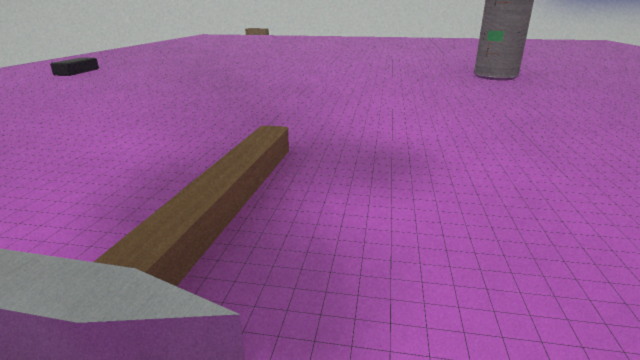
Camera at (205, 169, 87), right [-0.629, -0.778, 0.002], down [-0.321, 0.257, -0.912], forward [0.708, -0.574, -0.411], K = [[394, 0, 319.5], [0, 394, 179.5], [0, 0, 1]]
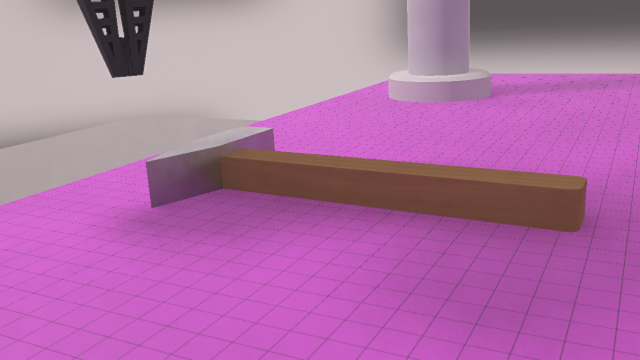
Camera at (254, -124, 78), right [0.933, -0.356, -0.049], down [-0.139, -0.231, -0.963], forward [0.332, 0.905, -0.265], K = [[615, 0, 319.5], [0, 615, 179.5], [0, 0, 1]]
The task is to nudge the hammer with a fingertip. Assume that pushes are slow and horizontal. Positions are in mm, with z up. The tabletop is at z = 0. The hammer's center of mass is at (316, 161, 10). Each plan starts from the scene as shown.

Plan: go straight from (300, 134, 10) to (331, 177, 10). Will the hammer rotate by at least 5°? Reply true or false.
true

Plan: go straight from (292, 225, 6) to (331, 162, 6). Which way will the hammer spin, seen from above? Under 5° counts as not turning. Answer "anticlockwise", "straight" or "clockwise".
clockwise

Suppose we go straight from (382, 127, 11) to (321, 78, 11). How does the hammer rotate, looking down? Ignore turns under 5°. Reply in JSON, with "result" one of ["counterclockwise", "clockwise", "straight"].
{"result": "clockwise"}

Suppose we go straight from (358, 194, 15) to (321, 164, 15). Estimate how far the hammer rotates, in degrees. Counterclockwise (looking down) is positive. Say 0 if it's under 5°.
0

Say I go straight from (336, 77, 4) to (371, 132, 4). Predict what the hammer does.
It slides, and turns counterclockwise by about 35° (seen from above).

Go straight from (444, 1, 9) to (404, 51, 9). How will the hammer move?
It slides along with almost no turn.

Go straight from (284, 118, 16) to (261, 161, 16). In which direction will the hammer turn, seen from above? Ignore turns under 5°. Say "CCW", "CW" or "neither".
CW

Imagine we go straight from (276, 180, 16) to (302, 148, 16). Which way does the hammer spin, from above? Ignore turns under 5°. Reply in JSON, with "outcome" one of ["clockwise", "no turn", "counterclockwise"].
{"outcome": "counterclockwise"}
